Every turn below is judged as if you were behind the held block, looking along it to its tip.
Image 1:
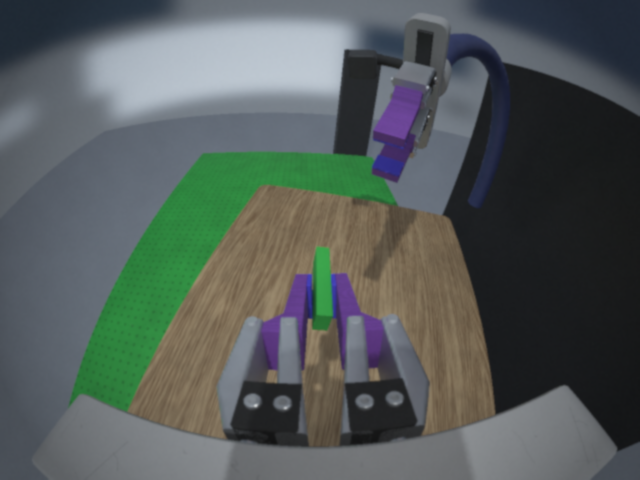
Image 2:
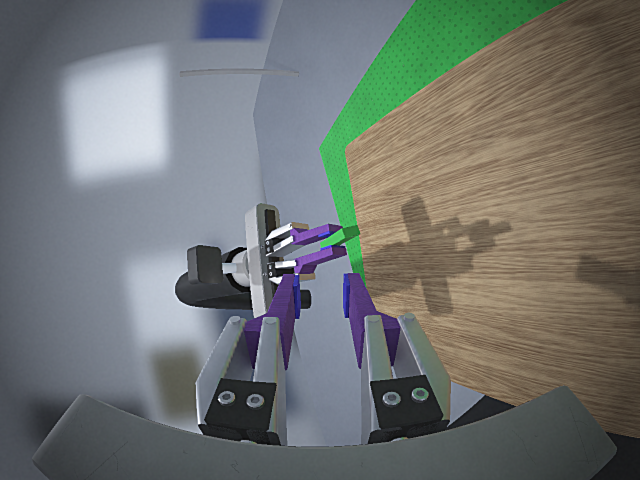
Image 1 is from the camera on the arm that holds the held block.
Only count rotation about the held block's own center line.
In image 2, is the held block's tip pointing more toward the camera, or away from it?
toward

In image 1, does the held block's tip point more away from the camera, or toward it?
away

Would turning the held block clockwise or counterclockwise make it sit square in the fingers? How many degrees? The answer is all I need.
counterclockwise, 10.2°

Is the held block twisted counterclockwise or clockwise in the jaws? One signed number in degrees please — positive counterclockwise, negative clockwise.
-10.2
